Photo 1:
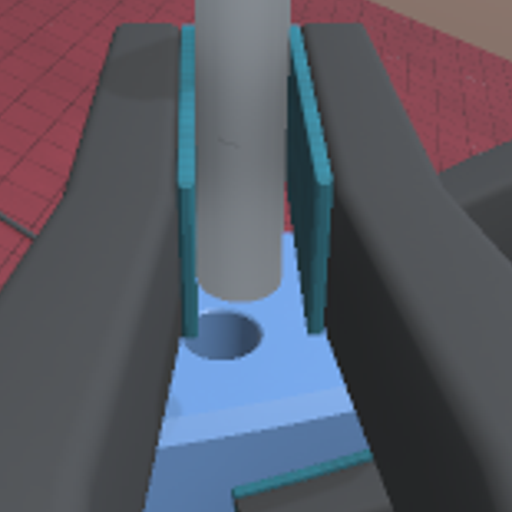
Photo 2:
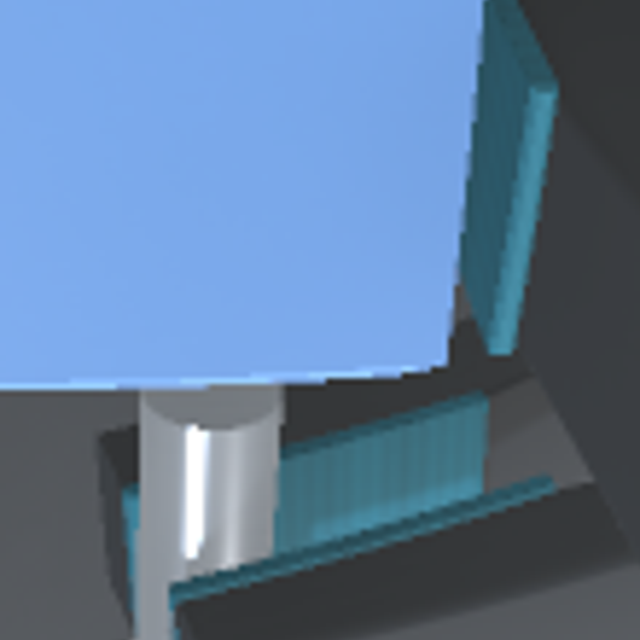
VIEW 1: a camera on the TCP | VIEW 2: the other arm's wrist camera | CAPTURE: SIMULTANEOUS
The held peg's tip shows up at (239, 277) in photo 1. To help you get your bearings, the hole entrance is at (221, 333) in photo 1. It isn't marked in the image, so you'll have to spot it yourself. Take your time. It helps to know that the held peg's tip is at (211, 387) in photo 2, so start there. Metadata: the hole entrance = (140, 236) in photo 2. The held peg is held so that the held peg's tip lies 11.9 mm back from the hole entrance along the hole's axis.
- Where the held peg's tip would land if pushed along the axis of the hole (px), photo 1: (239, 356)
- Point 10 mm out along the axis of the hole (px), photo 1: (220, 268)
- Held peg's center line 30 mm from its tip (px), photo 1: (242, 32)
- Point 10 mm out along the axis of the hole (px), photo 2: (138, 359)
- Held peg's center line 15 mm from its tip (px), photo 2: (205, 546)

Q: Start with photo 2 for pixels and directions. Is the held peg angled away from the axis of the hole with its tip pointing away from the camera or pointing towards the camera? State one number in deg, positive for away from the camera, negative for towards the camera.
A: 0
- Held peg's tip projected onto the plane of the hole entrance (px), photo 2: (217, 242)
